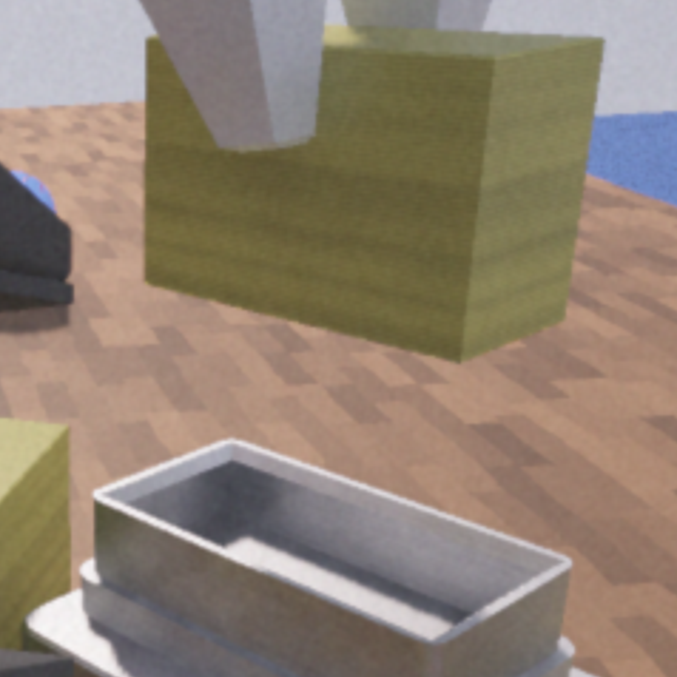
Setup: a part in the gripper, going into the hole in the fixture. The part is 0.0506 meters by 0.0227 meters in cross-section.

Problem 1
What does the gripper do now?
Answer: It's lined up and straight, so push it straight in.
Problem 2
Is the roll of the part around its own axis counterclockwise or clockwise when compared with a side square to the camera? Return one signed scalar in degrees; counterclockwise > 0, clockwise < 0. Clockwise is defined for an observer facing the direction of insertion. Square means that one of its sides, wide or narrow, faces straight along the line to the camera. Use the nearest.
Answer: -36
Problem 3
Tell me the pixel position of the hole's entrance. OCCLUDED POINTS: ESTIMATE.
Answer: (316, 525)
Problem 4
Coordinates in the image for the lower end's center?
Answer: (339, 302)
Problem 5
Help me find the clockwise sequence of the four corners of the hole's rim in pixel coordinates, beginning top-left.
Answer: (117, 494), (232, 448), (543, 560), (428, 628)
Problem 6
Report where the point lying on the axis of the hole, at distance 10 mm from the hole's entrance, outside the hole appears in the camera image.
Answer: (321, 461)
